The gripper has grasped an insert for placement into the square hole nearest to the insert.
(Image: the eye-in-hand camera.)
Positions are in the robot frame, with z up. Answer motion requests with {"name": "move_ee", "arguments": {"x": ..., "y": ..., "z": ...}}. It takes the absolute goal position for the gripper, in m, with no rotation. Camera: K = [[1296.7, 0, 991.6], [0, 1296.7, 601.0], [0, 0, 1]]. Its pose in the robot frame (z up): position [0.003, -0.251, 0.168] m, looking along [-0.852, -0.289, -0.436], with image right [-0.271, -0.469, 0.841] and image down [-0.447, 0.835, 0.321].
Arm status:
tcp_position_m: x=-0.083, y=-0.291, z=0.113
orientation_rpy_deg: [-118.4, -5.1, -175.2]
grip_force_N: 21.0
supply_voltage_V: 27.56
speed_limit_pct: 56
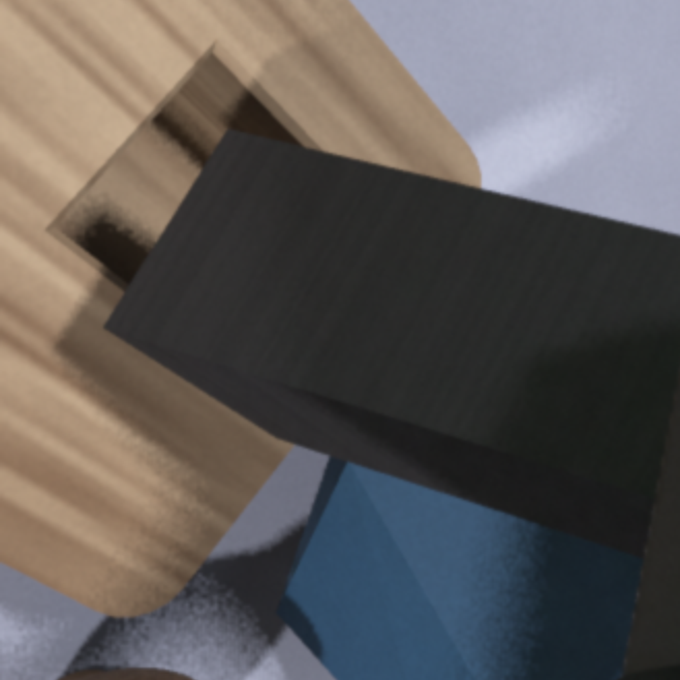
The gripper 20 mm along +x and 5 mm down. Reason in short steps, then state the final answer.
Now at x=-0.083, y=-0.291, z=0.113
Move by x=0.020, y=0.000, z=-0.005
x: -0.083 + 0.020 = -0.063
y: -0.291 + 0.000 = -0.291
z: 0.113 - 0.005 = 0.108
So: {"name": "move_ee", "arguments": {"x": -0.063, "y": -0.291, "z": 0.108}}

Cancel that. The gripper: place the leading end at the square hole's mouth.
{"name": "move_ee", "arguments": {"x": -0.083, "y": -0.298, "z": 0.103}}
